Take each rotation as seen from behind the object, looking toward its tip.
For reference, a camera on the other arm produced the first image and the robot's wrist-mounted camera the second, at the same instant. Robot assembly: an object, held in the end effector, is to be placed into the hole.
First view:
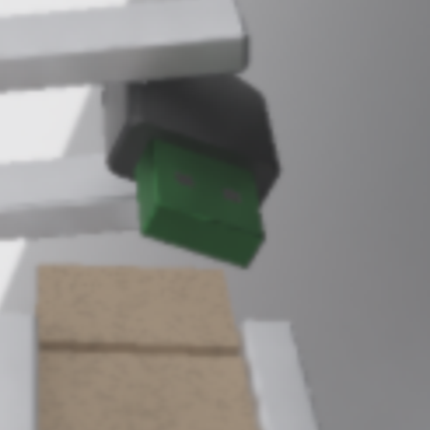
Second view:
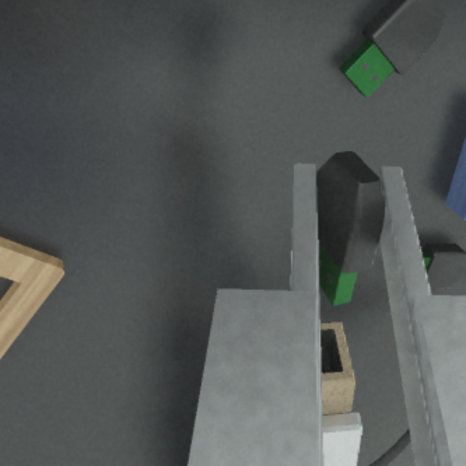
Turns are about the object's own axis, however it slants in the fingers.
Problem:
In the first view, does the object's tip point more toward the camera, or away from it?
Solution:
Toward

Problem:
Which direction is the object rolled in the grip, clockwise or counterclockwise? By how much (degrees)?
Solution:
Counterclockwise, 27 deg
